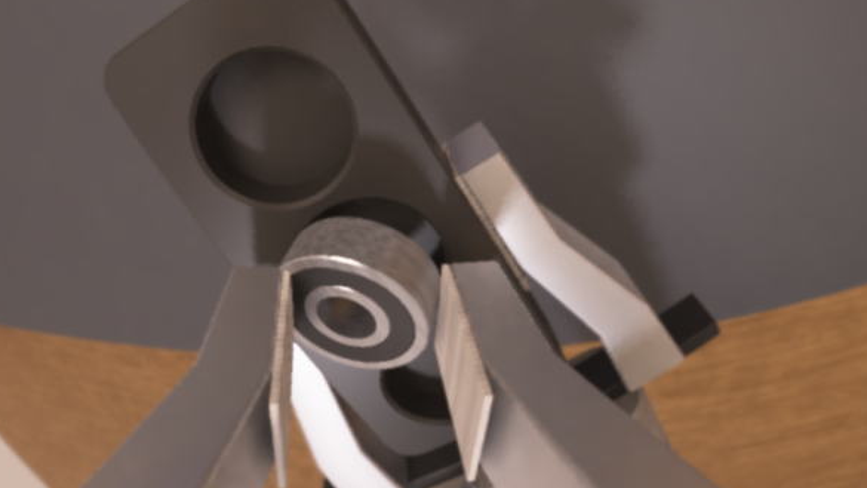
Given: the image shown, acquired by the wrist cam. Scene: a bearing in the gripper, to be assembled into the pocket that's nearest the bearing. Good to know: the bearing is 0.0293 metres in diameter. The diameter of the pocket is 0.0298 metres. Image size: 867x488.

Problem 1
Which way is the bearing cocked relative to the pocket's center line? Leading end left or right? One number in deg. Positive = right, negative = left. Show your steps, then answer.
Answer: Leading end at [365, 277]
10 mm back along its center line: [346, 316]
If it were straight, that would be at [364, 307]
The difference has a component of 18.0 px left
At about 5.84 px/mm, that's 18.0 / 5.84 = 3.1 mm
Its tail end leans asin(3.1 / 10) = 18° that way, so its leading end points right
=> 18

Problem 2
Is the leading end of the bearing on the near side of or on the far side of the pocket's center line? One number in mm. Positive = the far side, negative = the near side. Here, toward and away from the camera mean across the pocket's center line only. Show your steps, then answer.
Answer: Leading end at [365, 277], pocket at [370, 269]
Gap along the axis ≈ 7.1 mm
Pushed straight in, it lands at [365, 259]
Its miss has a component of 10.4 px to the near side
Scale that way ≈ 4.35 px/mm
Offset = 10.4 / 4.35 = 2.4 mm
=> -2.4

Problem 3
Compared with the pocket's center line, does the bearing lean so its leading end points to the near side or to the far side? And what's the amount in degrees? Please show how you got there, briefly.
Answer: Leading end at [365, 277]
10 mm back along its center line: [346, 316]
If it were straight, that would be at [364, 307]
The difference has a component of 11.8 px to the far side
At about 4.68 px/mm, that's 11.8 / 4.68 = 2.5 mm
Its tail end leans asin(2.5 / 10) = 14° that way, so its leading end points to the near side
=> near side, 14 degrees
